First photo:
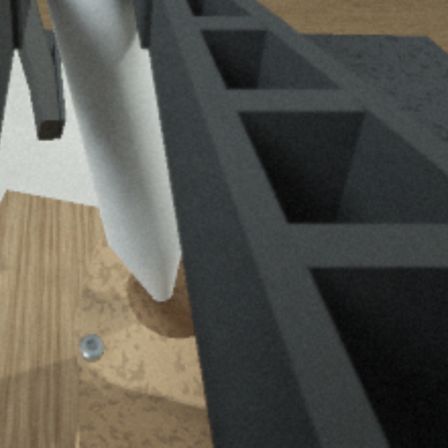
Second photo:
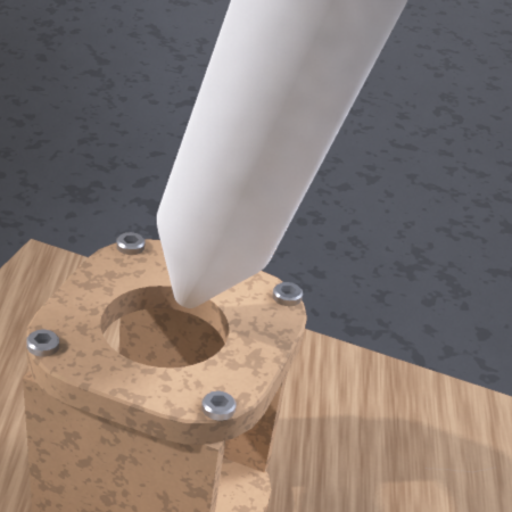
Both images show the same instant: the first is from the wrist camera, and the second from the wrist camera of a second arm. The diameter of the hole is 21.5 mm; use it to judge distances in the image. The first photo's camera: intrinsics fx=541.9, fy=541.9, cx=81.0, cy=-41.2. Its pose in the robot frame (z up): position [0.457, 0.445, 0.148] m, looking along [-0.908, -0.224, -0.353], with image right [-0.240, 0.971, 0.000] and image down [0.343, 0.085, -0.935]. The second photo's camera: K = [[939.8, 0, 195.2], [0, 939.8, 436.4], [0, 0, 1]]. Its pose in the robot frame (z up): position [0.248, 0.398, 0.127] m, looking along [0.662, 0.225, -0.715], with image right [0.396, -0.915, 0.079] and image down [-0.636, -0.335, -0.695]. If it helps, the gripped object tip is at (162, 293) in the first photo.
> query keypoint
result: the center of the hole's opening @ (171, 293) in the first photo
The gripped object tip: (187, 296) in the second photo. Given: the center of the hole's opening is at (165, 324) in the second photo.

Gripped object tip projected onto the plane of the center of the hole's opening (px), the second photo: (185, 316)
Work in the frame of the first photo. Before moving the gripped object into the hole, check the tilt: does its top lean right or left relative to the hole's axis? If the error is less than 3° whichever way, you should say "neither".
Left
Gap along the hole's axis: 4 mm
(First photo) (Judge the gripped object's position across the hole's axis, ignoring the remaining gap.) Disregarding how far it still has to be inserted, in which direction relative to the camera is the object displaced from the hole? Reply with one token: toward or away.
toward
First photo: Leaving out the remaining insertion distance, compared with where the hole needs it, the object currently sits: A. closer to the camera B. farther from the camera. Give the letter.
A
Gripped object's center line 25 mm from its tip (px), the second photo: (233, 192)
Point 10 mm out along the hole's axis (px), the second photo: (168, 275)
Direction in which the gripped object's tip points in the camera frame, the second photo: [-0.27, 0.47, 0.84]
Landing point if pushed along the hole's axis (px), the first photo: (161, 306)
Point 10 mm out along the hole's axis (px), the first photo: (174, 262)
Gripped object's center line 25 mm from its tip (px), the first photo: (138, 195)
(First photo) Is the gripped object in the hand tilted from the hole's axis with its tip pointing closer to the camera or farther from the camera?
Closer
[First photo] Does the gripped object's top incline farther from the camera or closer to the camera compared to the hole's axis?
Farther
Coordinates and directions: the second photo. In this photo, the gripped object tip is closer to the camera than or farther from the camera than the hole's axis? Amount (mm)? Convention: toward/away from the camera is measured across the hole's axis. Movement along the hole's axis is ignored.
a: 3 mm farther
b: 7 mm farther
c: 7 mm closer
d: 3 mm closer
a
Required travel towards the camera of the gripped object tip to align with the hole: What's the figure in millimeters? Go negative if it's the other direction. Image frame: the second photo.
3
